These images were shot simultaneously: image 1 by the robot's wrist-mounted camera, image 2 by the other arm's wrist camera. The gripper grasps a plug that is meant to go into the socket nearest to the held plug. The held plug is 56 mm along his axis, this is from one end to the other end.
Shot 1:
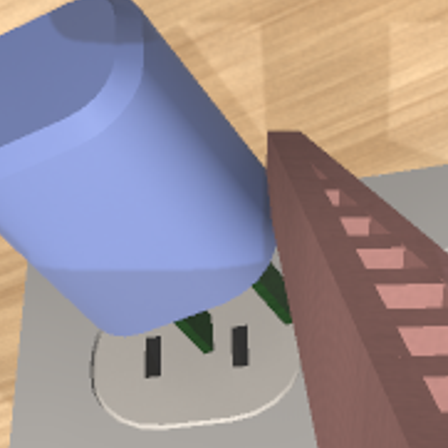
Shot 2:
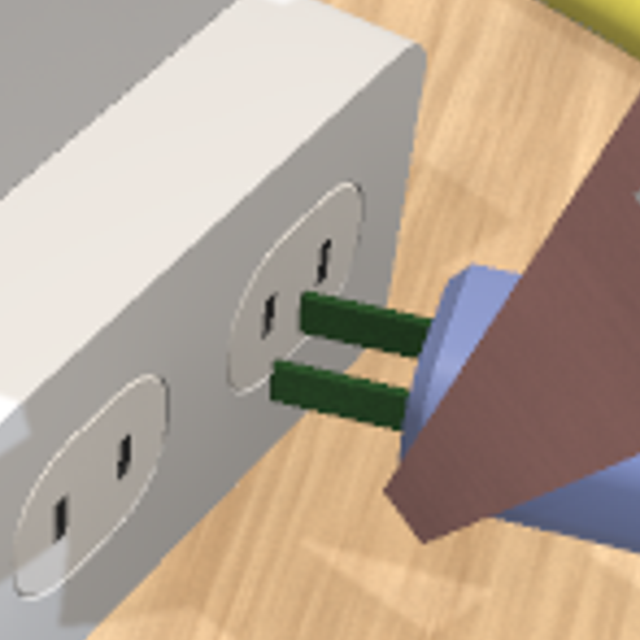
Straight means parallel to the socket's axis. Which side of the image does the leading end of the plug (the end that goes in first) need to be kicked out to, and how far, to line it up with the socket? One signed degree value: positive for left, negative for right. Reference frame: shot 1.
17°

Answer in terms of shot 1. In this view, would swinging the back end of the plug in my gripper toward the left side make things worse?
Yes

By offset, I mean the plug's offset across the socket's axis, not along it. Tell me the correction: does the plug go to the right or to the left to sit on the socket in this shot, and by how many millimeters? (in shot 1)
To the left, 8 millimeters

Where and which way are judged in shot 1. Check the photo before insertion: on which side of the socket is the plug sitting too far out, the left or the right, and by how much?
The right, 8 mm
